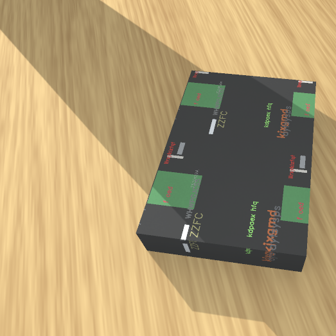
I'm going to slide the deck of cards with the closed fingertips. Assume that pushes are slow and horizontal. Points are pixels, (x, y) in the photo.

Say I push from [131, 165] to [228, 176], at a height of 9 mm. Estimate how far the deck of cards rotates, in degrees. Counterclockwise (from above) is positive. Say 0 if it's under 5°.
13

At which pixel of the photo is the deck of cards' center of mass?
[239, 158]

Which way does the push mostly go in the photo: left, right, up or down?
right
